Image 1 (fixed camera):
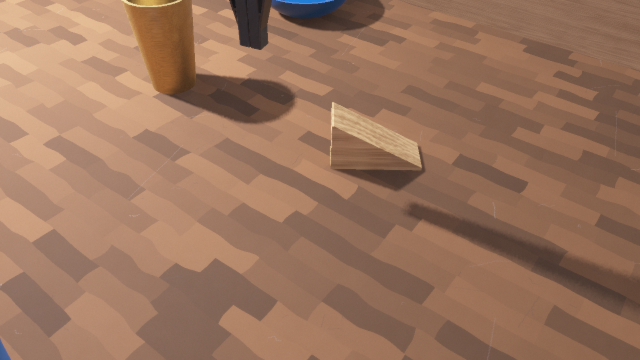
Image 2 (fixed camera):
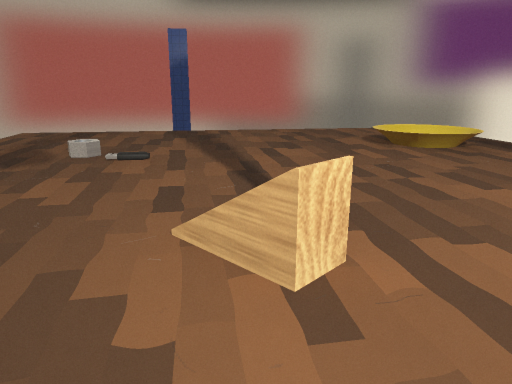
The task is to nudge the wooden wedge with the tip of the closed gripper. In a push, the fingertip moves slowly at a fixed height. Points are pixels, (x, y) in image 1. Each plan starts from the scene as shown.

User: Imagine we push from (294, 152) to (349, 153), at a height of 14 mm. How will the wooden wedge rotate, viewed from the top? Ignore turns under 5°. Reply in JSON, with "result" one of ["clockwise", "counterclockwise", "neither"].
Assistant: {"result": "counterclockwise"}

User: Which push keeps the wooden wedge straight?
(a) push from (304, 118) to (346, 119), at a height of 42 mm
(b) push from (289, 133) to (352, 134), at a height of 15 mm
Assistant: (a)

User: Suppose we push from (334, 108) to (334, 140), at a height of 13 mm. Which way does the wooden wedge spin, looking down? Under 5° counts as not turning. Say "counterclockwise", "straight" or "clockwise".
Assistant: counterclockwise

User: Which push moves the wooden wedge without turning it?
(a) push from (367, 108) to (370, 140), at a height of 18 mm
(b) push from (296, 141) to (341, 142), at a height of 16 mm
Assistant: (b)

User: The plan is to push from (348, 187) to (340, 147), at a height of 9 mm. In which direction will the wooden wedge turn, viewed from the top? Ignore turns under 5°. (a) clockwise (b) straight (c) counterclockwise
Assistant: a

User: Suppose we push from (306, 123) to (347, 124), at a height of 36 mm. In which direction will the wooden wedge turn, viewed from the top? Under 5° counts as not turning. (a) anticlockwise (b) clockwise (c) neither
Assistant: c

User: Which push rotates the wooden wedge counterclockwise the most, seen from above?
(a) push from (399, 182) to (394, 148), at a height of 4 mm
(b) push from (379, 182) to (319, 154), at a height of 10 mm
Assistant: (a)
